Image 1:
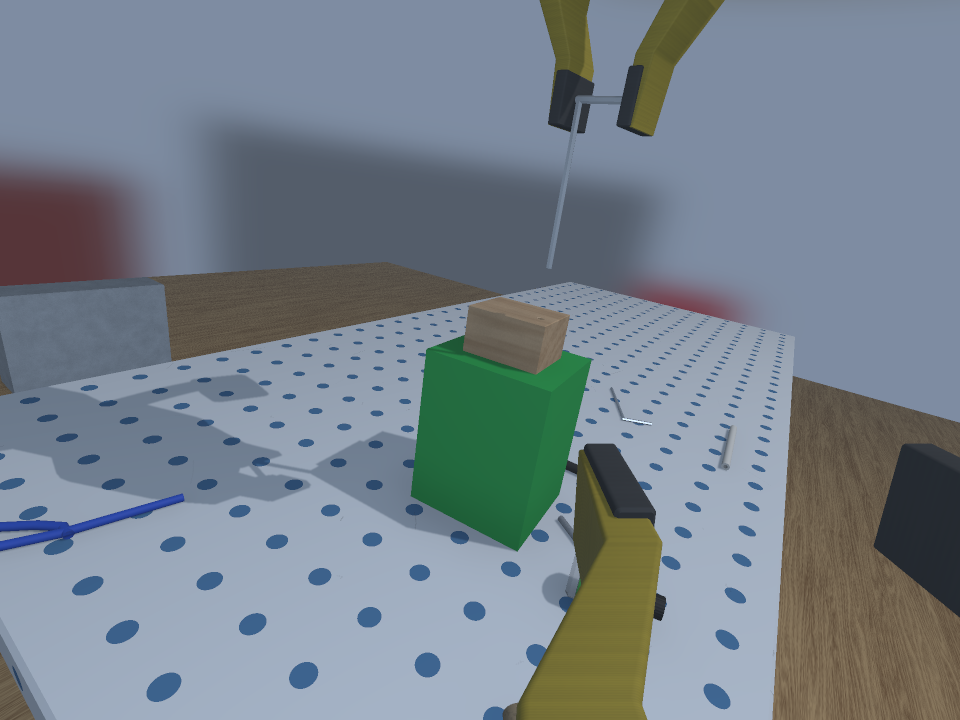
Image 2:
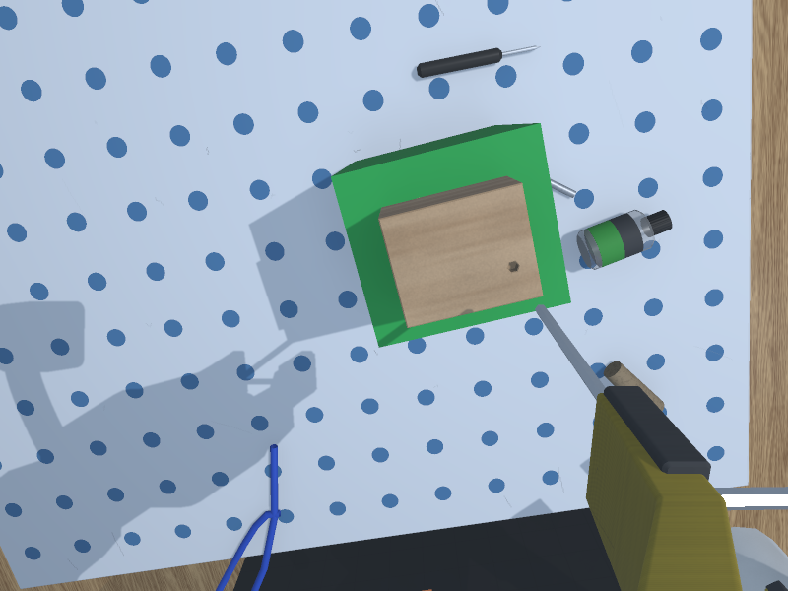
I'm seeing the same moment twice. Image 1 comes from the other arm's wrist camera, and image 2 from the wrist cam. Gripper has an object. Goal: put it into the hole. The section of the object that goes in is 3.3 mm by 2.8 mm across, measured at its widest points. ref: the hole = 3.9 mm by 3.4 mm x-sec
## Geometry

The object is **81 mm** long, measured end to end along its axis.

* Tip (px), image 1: [548, 268]
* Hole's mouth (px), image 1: [540, 318]
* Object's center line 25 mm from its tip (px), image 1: [557, 220]
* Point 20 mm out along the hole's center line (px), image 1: [547, 283]
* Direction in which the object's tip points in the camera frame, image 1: [-0.12, 0.91, 0.39]
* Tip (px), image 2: [540, 309]
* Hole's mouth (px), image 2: [513, 267]
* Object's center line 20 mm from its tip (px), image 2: [560, 337]
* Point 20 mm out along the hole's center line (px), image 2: [525, 283]
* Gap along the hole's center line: 29.1 mm
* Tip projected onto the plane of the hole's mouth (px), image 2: [519, 281]
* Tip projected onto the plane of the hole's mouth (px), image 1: [538, 320]
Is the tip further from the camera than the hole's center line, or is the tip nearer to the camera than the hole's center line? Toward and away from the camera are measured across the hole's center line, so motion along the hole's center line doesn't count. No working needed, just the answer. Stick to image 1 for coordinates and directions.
Nearer
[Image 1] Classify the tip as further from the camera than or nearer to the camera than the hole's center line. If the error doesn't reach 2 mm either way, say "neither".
Nearer
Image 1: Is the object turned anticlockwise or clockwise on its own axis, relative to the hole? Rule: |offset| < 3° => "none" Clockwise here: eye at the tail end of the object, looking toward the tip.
Clockwise
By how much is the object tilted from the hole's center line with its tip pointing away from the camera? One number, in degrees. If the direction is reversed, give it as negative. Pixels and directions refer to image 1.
3
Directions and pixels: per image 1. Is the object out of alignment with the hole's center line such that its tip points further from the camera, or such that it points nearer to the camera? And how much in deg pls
3° further
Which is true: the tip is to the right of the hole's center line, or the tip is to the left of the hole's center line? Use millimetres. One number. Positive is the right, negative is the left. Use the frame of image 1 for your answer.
-0.9
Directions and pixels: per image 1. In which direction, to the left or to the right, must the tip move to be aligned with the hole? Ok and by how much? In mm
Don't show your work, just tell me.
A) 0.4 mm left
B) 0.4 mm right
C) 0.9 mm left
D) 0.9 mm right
D
